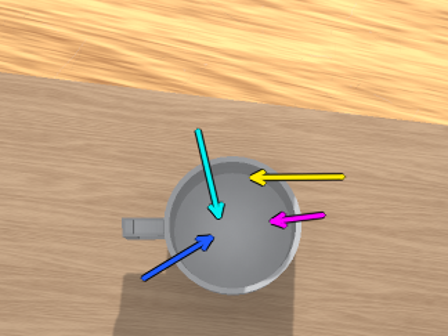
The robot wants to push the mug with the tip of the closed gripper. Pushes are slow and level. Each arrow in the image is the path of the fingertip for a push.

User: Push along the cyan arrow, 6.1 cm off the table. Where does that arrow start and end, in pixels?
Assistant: From (198, 131) to (218, 216)

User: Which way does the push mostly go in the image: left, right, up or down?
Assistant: down

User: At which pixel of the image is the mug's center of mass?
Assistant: (224, 229)

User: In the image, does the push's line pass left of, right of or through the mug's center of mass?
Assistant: Through it

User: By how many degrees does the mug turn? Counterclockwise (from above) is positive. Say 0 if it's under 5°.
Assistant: 0
